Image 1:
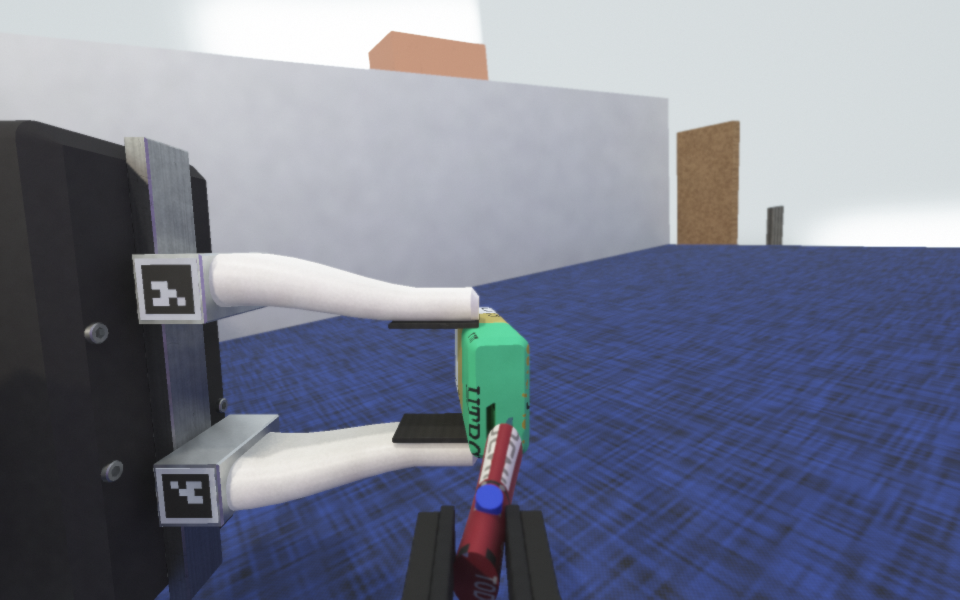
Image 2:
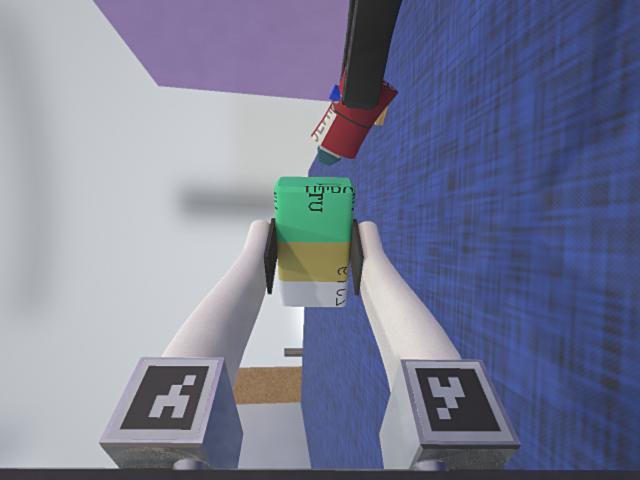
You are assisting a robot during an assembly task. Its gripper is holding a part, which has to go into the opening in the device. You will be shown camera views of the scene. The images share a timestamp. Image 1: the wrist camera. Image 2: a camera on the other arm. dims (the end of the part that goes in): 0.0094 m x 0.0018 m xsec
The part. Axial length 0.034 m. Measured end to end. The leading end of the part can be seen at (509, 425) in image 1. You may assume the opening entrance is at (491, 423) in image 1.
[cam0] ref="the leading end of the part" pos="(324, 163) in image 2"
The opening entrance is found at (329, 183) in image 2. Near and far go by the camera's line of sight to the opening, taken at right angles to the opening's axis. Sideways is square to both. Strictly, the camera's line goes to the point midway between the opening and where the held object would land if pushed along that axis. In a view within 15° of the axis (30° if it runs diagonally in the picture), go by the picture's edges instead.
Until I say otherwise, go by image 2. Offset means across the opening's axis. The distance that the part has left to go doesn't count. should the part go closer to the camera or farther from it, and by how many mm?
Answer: closer to the camera, 3.1 mm

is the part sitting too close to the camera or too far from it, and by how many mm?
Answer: too far from the camera, 3.1 mm

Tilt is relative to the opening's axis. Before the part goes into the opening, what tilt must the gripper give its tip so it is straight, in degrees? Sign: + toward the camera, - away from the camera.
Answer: +20°

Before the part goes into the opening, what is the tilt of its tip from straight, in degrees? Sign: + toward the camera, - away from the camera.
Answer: -20°

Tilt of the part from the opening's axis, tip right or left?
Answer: left

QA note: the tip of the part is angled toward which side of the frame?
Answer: Left

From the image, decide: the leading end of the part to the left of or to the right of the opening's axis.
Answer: left

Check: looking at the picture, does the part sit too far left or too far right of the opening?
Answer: Too far left

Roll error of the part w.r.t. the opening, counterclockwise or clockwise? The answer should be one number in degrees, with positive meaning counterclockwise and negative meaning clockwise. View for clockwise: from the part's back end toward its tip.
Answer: -4

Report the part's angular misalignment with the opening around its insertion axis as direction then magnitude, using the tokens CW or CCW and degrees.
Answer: CW 4
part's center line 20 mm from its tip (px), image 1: (491, 506)
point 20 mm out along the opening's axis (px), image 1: (505, 464)
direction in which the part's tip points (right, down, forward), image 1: [0.22, -0.51, 0.83]
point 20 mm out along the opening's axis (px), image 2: (331, 127)
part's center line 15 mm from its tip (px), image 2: (343, 129)
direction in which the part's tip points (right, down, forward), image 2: [-0.42, 0.58, 0.70]
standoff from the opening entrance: 6.9 mm
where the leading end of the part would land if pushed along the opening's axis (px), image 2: (323, 181)
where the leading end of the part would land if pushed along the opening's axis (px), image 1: (504, 413)

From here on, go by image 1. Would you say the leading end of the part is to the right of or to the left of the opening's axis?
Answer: right

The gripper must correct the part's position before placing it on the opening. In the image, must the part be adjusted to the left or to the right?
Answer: To the left
